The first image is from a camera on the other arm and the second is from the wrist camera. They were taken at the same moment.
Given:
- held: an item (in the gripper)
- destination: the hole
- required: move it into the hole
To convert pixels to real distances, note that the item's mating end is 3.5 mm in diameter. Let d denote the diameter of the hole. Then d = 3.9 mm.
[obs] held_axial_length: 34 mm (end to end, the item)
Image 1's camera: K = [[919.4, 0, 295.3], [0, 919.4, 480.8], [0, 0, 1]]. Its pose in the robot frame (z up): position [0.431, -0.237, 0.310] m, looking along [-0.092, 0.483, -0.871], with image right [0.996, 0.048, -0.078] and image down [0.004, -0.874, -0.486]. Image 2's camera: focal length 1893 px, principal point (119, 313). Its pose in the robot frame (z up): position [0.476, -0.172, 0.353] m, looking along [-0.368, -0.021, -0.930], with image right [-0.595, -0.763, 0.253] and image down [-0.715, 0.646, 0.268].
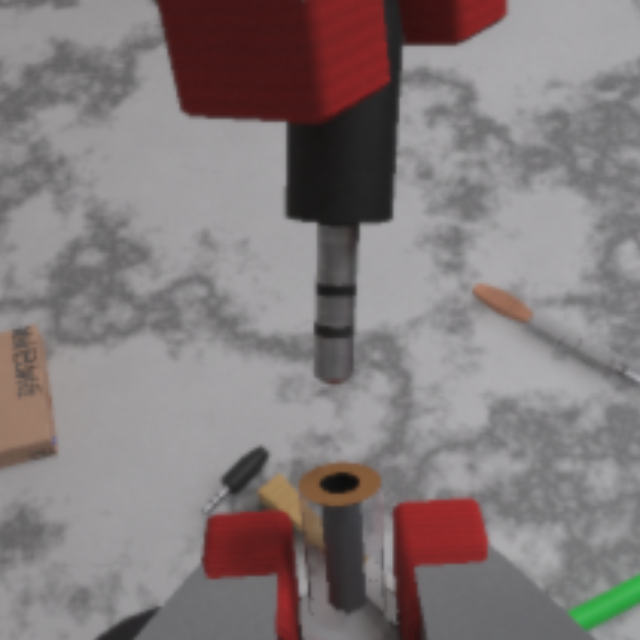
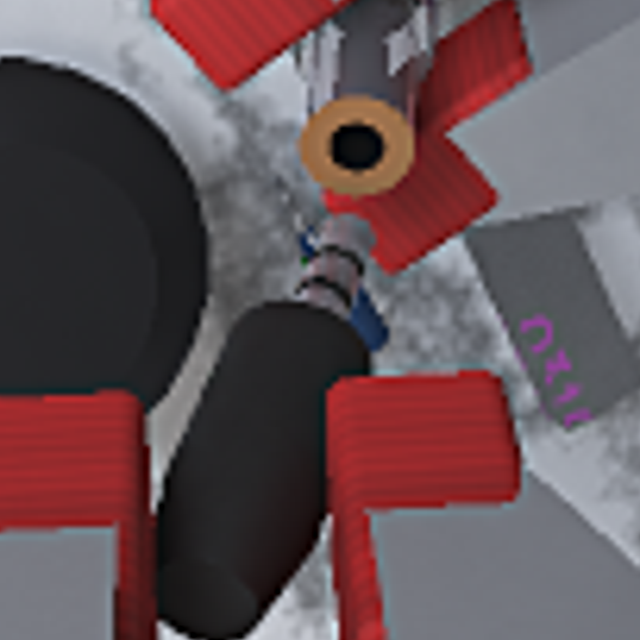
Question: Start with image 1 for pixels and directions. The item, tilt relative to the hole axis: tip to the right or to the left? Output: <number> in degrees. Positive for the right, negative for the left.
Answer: -6

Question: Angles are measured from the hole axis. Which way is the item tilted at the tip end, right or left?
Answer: Left

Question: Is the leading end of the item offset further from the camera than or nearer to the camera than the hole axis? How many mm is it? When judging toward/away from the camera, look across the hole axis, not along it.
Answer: 0.0 mm

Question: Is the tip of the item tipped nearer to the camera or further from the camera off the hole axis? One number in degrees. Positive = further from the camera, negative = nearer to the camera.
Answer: -8

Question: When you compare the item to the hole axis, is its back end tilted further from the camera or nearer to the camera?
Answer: further
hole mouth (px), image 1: (339, 483)
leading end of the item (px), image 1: (332, 380)
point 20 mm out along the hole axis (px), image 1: (326, 279)
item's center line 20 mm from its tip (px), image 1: (341, 140)
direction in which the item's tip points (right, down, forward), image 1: [-0.02, 0.92, 0.39]
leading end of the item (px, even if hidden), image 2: (350, 232)
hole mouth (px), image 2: (356, 147)
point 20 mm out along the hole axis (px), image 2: (344, 316)
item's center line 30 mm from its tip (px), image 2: (226, 544)
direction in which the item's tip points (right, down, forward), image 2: [0.31, -0.57, 0.76]
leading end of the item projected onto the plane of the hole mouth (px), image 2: (356, 147)
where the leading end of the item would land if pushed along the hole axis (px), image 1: (339, 483)

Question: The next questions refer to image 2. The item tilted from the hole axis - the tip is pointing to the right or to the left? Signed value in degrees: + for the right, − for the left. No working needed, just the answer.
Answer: 10

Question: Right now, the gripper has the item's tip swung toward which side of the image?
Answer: Right
